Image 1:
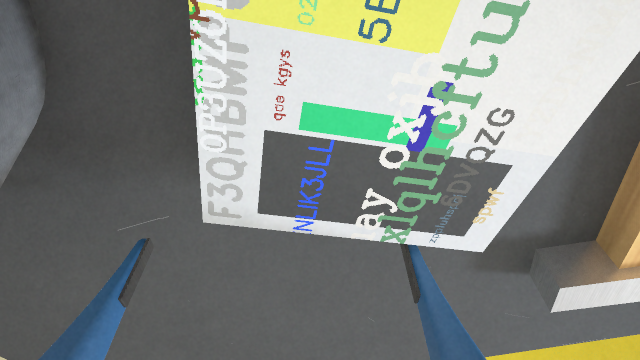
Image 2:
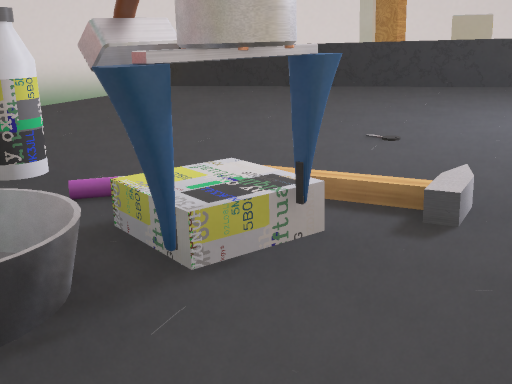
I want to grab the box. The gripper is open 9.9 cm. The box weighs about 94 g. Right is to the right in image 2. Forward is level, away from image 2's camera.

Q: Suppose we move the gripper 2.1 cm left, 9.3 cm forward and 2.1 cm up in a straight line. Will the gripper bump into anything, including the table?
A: Yes
